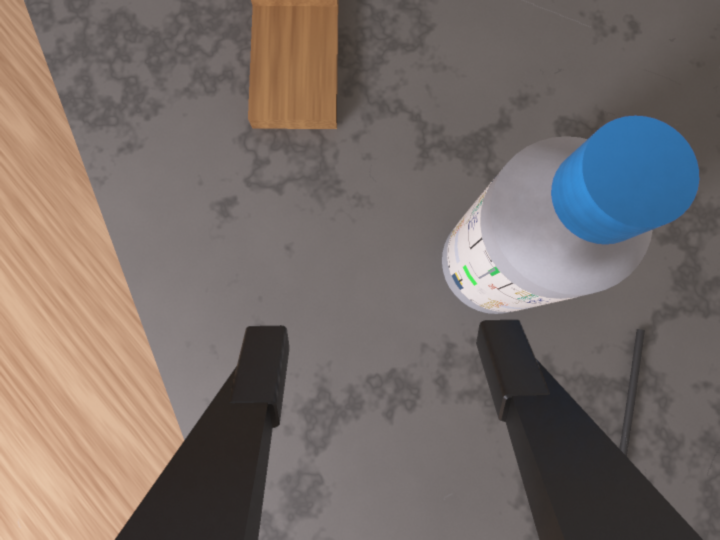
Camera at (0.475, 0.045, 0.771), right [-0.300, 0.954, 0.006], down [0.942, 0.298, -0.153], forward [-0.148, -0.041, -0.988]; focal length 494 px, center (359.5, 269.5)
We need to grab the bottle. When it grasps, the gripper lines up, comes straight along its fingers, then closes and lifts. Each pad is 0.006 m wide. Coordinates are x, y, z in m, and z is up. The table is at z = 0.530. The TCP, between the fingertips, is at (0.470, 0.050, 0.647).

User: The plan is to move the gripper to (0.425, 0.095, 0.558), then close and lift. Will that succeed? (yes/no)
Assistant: no

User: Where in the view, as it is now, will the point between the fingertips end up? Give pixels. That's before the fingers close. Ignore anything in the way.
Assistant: (501, 271)

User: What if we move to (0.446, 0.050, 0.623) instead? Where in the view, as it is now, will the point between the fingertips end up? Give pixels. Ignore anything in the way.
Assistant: (402, 261)

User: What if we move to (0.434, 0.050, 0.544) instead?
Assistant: (394, 265)

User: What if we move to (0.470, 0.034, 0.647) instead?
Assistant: (320, 315)

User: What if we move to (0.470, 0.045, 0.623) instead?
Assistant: (363, 331)
